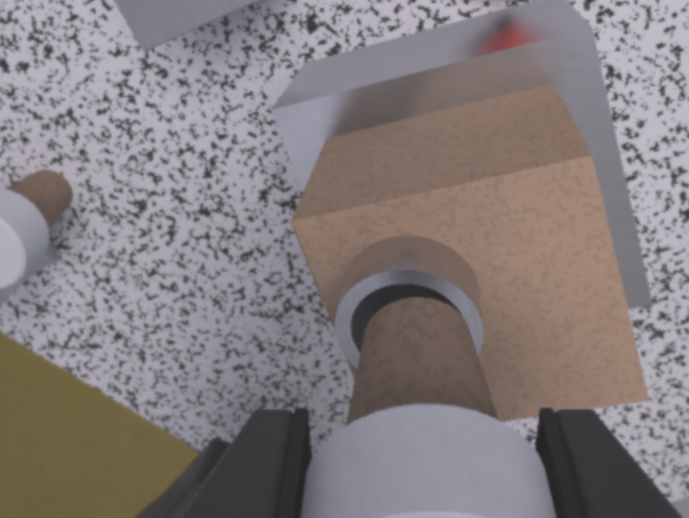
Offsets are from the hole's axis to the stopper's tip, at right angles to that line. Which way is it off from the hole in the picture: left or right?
Right
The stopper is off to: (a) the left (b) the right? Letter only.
b
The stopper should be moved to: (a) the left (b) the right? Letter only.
a
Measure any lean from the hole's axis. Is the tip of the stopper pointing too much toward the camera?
Yes
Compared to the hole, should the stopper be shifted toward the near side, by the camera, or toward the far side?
Toward the far side, 12.0 mm.
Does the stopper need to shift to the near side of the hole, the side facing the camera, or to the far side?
far
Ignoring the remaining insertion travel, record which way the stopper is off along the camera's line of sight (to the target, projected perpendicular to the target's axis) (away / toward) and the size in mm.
Toward, 12.0 mm
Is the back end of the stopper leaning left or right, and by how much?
Right, 5.3°
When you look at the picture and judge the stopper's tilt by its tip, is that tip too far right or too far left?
The tip is too far left.
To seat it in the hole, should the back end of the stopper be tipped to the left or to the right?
left
